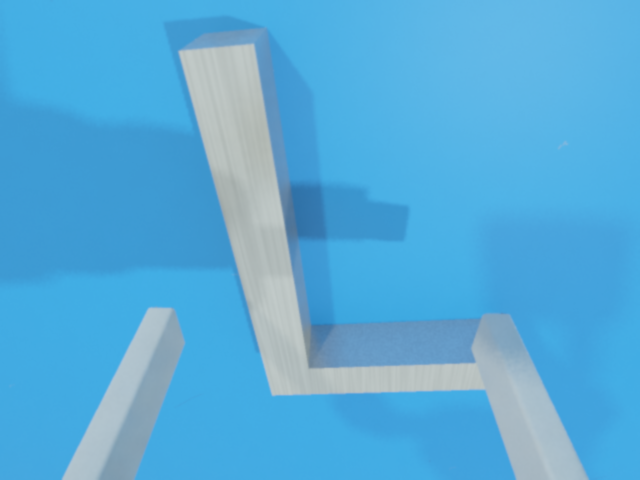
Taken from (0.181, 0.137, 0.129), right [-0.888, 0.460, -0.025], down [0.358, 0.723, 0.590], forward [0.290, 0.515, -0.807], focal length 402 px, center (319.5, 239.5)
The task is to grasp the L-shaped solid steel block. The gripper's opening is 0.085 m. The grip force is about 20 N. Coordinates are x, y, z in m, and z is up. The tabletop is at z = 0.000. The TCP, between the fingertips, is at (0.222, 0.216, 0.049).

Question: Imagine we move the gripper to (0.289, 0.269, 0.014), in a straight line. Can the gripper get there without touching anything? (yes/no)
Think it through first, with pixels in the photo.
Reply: Path of the gripper's tip: (327, 325) to (252, 378)
Height above the table: 0.049 m to 0.014 m
After 0.067 m, a finger hits the L-shaped solid steel block at (369, 366).
Answer: no

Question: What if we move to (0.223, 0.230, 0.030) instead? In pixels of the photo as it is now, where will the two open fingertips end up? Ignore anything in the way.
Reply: (222, 306) and (466, 310)

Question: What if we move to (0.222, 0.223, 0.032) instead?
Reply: (211, 296) and (465, 300)
